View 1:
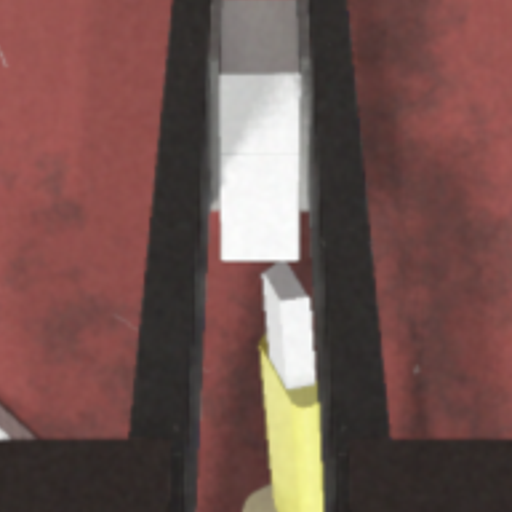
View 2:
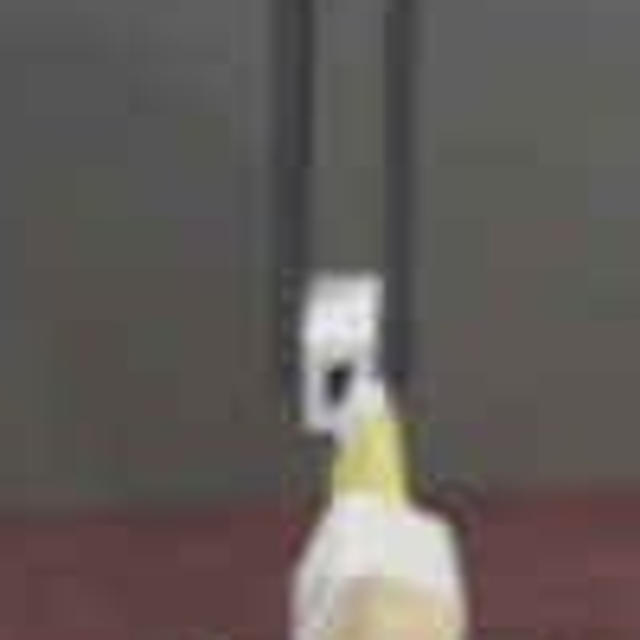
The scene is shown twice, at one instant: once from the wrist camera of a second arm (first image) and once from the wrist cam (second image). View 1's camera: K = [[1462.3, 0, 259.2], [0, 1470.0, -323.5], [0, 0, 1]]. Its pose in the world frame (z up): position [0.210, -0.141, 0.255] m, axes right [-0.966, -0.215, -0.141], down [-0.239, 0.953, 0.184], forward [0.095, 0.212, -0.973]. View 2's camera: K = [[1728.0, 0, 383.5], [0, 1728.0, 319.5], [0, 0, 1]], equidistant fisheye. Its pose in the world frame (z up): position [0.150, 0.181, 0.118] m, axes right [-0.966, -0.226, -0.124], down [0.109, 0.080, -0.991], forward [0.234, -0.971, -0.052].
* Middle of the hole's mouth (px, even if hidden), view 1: (259, 217)
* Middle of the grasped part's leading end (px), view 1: (283, 282)
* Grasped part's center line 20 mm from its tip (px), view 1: (292, 394)
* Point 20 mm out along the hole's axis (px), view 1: (259, 334)
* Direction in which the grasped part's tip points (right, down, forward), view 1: [-0.06, -0.89, -0.45]
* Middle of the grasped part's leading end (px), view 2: (358, 401)
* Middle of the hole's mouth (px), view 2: (338, 385)
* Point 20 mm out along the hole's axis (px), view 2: (332, 444)
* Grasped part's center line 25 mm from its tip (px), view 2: (365, 481)
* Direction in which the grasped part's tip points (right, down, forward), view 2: [-0.05, -0.33, 0.94]
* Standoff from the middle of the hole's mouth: 9.2 mm
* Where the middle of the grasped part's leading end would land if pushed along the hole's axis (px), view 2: (360, 376)
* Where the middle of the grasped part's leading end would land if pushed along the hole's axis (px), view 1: (284, 227)
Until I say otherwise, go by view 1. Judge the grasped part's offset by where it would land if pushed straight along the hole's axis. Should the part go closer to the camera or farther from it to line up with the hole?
Farther
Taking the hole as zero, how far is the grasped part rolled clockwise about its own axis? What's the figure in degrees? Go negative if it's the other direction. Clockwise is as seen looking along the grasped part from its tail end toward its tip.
25
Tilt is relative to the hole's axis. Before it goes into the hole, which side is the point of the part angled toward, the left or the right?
It's angled toward the left.
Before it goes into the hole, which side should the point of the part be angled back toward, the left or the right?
It should be angled back toward the right.
